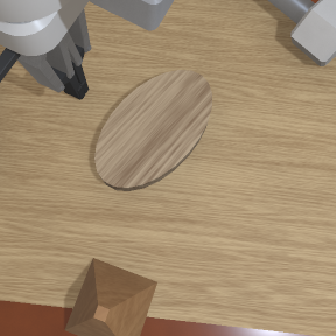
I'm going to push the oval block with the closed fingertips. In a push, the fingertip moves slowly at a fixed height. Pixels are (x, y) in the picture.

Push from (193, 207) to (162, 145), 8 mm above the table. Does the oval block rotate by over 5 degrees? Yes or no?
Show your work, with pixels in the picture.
In the picture, it goes mostly up.
The center of mass is at (155, 128).
The push's line passes through the center of mass.
Pushing up, through the center of mass, slides it with almost no turn.
Answer: No
